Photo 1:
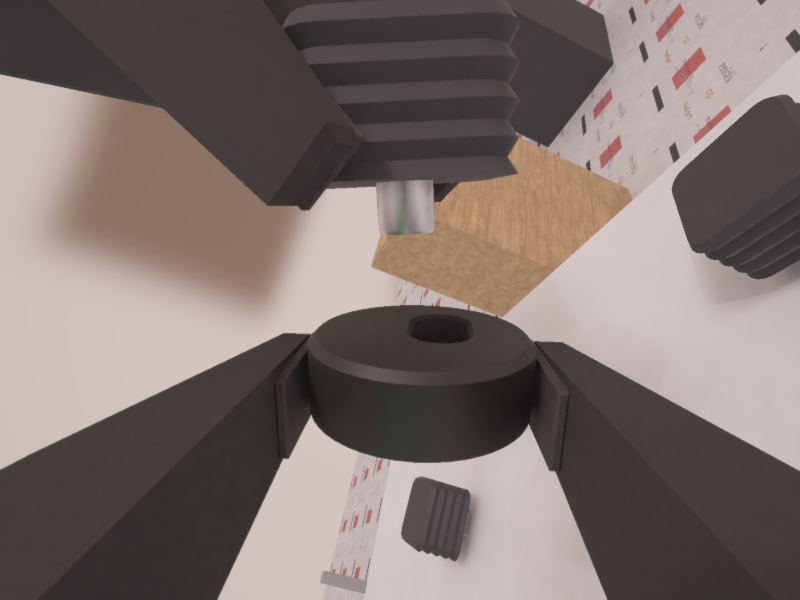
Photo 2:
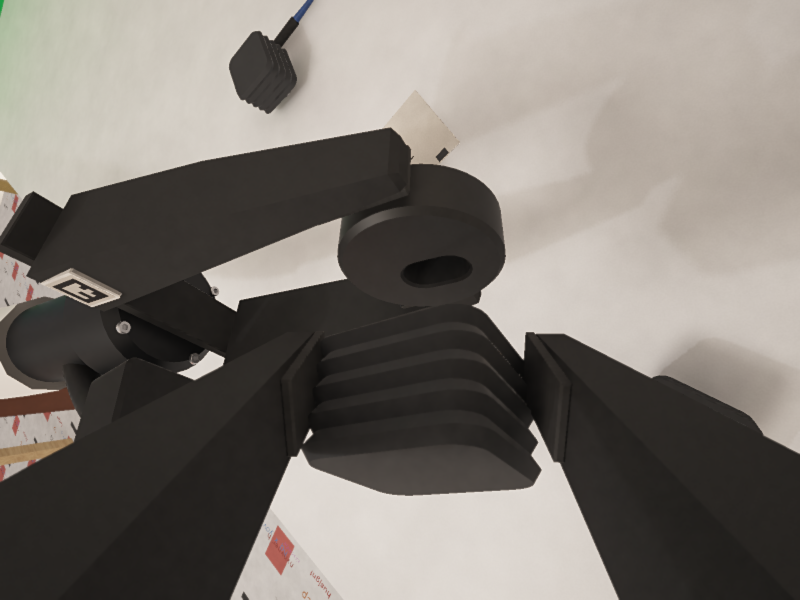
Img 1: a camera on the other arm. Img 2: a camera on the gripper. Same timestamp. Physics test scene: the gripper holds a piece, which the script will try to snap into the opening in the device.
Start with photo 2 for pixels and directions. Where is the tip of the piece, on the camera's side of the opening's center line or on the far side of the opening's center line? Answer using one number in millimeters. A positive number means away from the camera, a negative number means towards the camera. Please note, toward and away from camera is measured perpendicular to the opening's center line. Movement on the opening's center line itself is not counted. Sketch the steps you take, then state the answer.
Photo 2: leading end at x=427, y=324, opening at x=436, y=272
Photo 1: leading end at x=406, y=231, opening at x=440, y=327
Let g be the gap along the axis, d the offset away from photo 2's camera, and s the offset to the right in photo 2
s ≈ -2.8 mm
In photo 2 it looks 14.2 mm out along the axis: 0.83 g + 0.56 d + 0.01 s = 14.2
In photo 1 it looks -8.7 mm across the axis (right is positive): 0.93 d + 0.36 s = -8.7
Solving: g = 22.7 mm, d = -8.3 mm
Answer: -8.3
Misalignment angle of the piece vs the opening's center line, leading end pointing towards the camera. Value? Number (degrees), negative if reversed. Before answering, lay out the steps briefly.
Leading end at x=427, y=324
30 mm back along its center line: x=424, y=433
If it were straight, that would be at x=427, y=435
The difference has a component of 2.0 px towards the camera
At about 1.02 px/mm, that's 2.0 / 1.02 = 2.0 mm
Its tail end leans asin(2.0 / 30) = 4° that way, so its leading end points away from the camera
Answer: -4
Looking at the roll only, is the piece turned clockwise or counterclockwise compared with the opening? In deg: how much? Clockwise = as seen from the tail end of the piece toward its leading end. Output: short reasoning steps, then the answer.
Across its leading end, its midline runs from x=397, y=332 to x=458, y=316
Matched to the opening, that would run from x=396, y=330 to x=460, y=318
So it's rolled about 6° counterclockwise
Answer: counterclockwise, 6 degrees
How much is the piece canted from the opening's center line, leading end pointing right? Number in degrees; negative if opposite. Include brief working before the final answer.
Leading end at x=427, y=324
30 mm back along its center line: x=424, y=433
If it were straight, that would be at x=427, y=435
The difference has a component of 2.5 px left
At about 4.2 px/mm, that's 2.5 / 4.2 = 0.6 mm
Its tail end leans asin(0.6 / 30) = 1° that way, so its leading end points right
Answer: 1
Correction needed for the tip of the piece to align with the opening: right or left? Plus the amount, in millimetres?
right, 2.8 mm
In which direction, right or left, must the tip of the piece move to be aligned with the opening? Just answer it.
right
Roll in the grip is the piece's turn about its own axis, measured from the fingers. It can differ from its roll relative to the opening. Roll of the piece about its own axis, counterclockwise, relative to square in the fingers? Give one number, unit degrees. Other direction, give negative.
29
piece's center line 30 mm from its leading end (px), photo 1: x=399, y=91
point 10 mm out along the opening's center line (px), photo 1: x=441, y=286
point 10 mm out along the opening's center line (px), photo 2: x=436, y=299
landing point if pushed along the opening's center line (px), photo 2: x=426, y=257
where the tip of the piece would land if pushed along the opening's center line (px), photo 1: x=404, y=325
